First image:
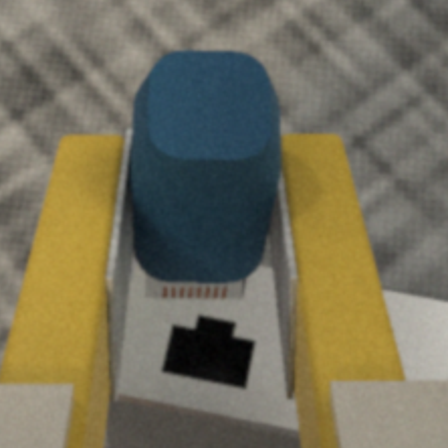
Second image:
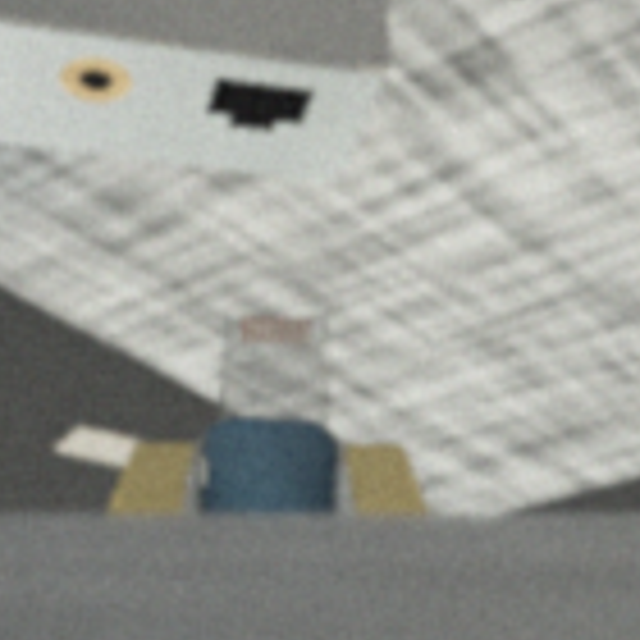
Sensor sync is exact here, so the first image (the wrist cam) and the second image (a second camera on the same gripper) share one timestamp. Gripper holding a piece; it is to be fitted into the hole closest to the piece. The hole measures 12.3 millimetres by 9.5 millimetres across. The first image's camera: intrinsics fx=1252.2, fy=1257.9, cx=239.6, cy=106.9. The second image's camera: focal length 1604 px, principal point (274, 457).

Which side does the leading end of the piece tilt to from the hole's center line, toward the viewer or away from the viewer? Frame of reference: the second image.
away
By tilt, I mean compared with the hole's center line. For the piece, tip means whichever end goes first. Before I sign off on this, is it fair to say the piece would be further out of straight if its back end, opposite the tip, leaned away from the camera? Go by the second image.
No
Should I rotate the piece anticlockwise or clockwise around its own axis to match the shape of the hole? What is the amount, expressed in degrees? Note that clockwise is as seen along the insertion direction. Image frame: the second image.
clockwise, 12 deg
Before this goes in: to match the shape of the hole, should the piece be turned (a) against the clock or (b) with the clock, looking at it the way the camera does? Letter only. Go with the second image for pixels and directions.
b
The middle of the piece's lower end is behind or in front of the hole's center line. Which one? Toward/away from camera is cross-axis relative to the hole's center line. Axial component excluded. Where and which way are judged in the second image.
in front
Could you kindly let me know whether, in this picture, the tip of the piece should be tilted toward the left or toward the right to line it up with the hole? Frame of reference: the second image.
The tip should be tilted toward the left.
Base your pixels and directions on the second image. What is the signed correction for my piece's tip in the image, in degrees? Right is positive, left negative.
-2°
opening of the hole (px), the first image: (208, 356)
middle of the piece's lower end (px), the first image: (194, 273)
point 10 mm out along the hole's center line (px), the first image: (209, 331)
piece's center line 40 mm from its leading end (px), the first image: (208, 112)
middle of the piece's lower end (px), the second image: (276, 327)
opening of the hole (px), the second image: (259, 101)
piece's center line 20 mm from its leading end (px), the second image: (270, 487)
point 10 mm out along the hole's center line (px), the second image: (259, 170)
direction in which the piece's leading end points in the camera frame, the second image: [0.04, -0.90, 0.44]
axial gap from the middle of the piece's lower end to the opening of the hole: 32.2 mm
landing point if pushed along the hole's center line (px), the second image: (275, 96)
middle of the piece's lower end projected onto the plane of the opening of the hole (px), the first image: (195, 363)
